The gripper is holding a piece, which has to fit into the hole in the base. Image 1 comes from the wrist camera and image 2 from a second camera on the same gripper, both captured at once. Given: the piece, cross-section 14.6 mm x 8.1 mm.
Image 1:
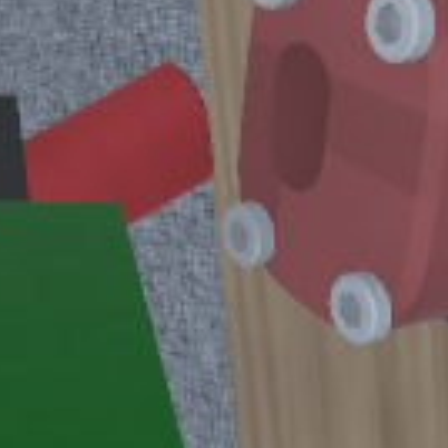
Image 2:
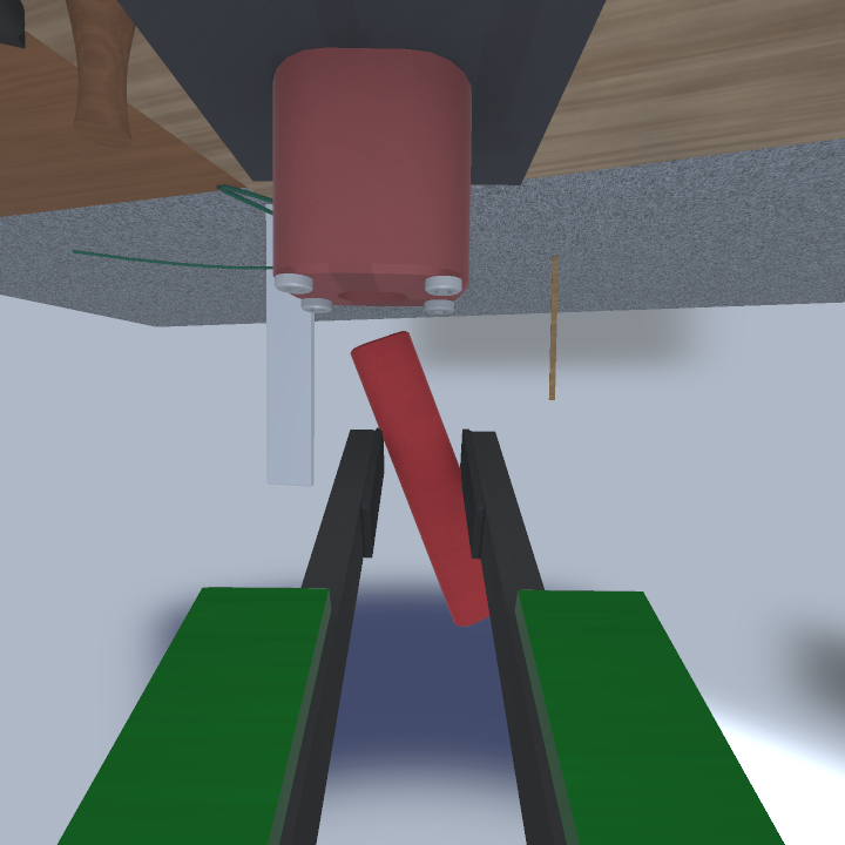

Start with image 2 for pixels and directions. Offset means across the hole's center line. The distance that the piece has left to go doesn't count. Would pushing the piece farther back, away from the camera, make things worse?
Yes

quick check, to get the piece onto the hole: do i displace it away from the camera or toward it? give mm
toward the camera, 5.7 mm

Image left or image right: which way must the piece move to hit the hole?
Image left

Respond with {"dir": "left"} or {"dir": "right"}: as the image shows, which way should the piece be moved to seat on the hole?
{"dir": "left"}

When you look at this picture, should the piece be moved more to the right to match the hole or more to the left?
left

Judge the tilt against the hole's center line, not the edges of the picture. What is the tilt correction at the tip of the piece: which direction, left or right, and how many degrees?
Right, 21.5°
